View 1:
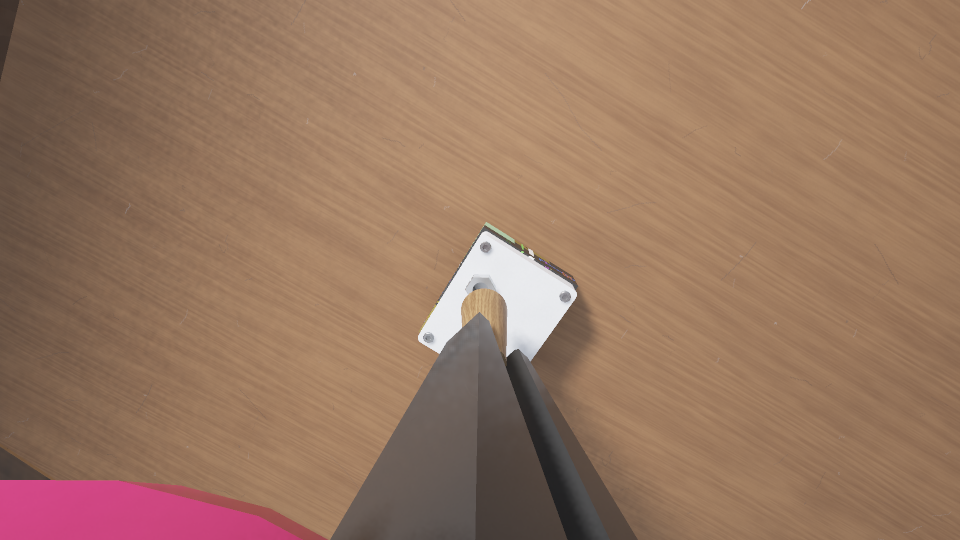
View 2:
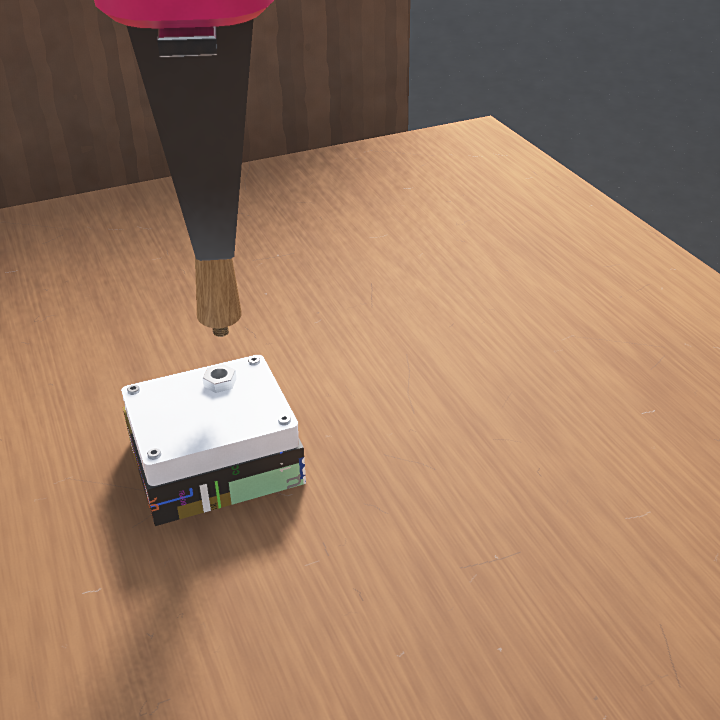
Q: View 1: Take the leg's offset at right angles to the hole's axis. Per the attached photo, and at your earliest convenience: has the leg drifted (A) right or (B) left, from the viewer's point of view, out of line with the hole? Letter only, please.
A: A
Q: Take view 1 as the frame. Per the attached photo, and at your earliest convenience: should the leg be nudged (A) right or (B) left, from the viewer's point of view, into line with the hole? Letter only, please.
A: B
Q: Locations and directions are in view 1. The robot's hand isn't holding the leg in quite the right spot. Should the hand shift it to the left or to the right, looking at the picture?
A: It should shift it to the left.
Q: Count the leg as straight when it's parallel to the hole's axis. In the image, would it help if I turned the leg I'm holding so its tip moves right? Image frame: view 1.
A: Yes
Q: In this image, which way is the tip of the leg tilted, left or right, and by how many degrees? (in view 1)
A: Left, 5 degrees
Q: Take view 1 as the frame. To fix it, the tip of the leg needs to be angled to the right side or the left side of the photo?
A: It needs to be angled to the right side.
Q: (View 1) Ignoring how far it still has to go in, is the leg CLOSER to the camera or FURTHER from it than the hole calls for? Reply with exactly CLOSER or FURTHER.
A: CLOSER
